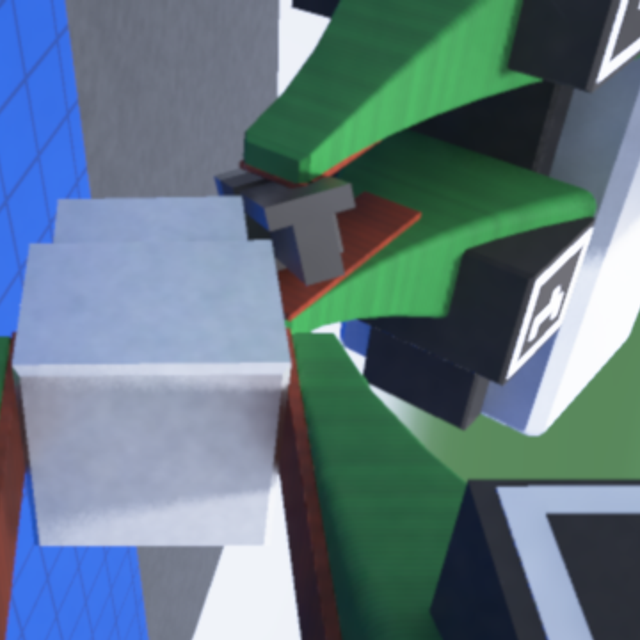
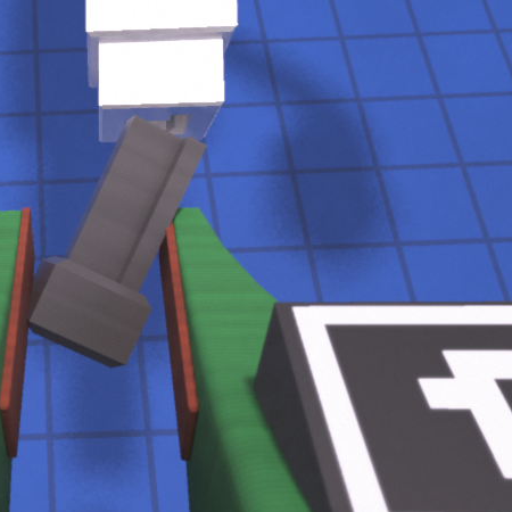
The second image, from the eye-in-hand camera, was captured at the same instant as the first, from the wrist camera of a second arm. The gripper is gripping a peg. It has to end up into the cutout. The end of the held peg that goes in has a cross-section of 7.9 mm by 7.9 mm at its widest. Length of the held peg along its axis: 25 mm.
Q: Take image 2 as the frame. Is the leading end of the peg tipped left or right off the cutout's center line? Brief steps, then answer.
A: Leading end at (162, 134)
20 mm back along its center line: (86, 298)
If it were straight, that would be at (165, 315)
The difference has a component of 79.6 px left
At about 9.24 px/mm, that's 79.6 / 9.24 = 8.6 mm
Its tail end leans asin(8.6 / 20) = 25° that way, so its leading end points right
Answer: Right

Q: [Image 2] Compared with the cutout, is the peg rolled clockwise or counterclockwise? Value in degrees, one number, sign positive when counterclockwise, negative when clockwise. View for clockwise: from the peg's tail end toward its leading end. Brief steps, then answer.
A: Across its leading end, its midline runs from (130, 117) to (193, 149)
Matched to the cutout, that would run from (129, 119) to (195, 148)
So it's rolled about 14° clockwise
Answer: -14

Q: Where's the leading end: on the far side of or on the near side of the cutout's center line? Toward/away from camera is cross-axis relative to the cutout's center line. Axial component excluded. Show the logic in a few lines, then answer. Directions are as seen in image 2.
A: Image 2: leading end at (162, 134), cutout at (155, 125)
Image 1: leading end at (316, 238), cutout at (149, 271)
Let g be the gap along the axis, d the offset away from image 2's camera, and s the offset to the right in image 2
s ≈ 0.8 mm
In image 2 it looks 1.0 mm out along the axis: 0.95 g + 0.3 d = 1.0
In image 1 it looks 15.2 mm across the axis (right is positive): -1.0 d + 0.1 s = 15.2
Solving: g = 5.8 mm, d = -15.1 mm
Answer: Near side
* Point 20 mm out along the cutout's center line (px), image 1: (149, 157)
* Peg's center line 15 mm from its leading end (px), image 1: (287, 219)
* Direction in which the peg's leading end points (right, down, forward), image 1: [0.00, 0.31, -0.95]
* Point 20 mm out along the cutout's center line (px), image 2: (158, 274)
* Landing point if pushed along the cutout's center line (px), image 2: (161, 83)
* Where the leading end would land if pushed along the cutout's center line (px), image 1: (324, 275)
